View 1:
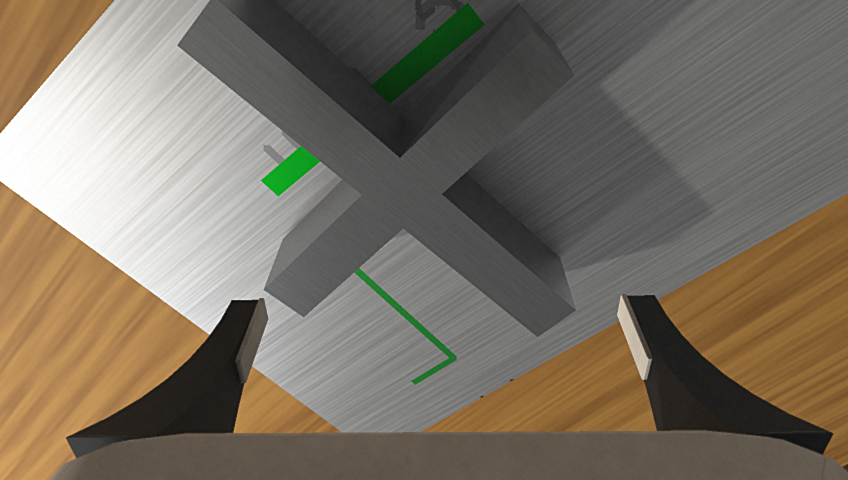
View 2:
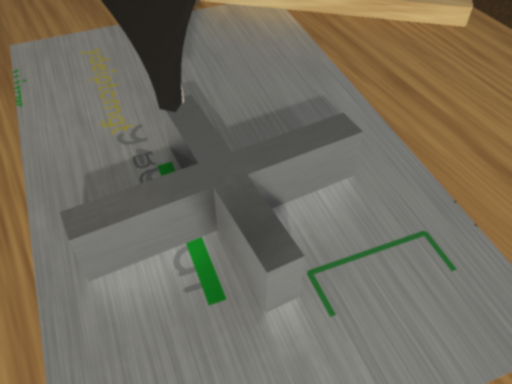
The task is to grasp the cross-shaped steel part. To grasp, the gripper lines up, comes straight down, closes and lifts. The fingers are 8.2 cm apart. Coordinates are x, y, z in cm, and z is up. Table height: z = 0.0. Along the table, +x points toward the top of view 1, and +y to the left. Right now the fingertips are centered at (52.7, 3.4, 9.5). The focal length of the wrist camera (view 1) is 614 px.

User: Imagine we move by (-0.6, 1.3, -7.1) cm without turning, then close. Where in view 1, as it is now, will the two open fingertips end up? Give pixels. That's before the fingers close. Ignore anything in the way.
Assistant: (278, 187) and (522, 183)

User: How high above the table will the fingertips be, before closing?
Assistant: 2.4 cm

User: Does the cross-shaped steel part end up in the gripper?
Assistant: Yes.

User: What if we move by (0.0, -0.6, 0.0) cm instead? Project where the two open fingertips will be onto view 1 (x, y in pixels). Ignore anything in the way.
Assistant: (290, 308) and (642, 304)

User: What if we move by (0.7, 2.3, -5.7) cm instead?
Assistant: (230, 171) and (499, 166)
